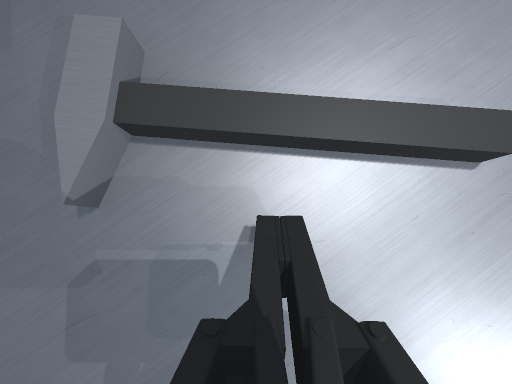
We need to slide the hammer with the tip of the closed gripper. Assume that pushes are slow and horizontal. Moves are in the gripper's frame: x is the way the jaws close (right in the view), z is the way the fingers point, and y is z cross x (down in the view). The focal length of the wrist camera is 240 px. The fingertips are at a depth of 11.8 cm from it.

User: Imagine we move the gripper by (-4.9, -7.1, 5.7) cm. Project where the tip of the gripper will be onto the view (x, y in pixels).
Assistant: (187, 63)

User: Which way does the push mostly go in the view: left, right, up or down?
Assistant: up

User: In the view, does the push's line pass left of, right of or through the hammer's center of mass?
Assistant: Right of it

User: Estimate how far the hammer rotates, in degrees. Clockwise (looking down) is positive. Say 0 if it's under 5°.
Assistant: -46
